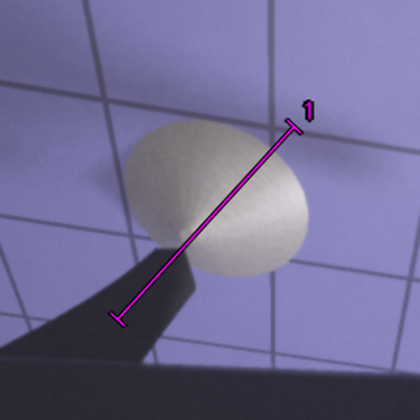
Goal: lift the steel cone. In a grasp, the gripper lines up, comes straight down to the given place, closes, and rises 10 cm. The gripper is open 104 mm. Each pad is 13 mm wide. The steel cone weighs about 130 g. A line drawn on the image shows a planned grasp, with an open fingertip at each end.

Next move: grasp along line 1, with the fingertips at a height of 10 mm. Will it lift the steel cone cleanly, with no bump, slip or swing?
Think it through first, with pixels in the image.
Open fingertips: (117, 319) and (294, 126)
Way in: clear.
The fingers overlap it by 7 mm from their tips.
They meet a corner or a slope.
That's too steep for friction to hold.
Answer: No.
